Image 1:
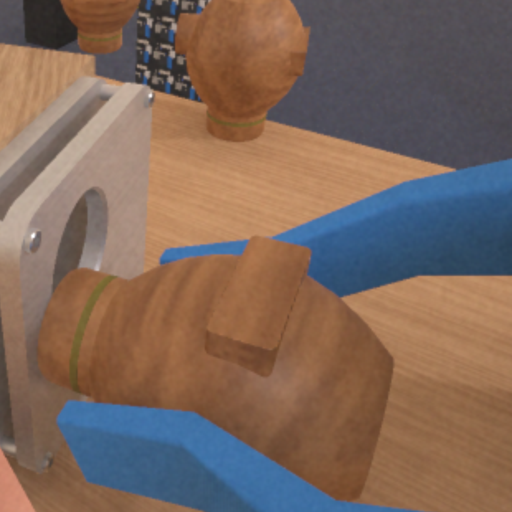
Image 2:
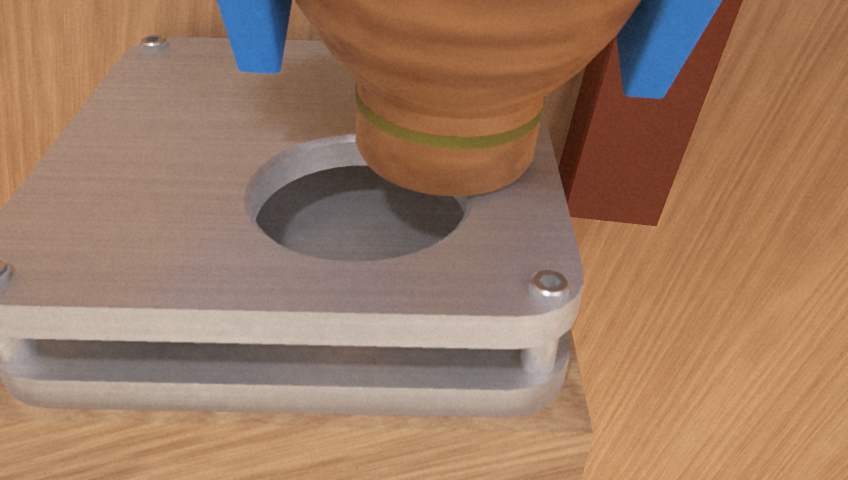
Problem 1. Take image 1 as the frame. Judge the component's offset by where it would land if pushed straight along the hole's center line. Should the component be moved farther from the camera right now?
Yes
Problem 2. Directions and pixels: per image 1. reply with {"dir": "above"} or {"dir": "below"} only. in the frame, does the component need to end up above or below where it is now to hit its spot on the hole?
{"dir": "above"}
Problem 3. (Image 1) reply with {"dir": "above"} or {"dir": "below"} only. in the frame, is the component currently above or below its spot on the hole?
{"dir": "below"}
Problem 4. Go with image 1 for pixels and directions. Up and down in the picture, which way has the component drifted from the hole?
Down
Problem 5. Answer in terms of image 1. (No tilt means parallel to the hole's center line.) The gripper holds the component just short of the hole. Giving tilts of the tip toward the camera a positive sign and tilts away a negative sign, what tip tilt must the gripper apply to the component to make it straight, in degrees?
+3°
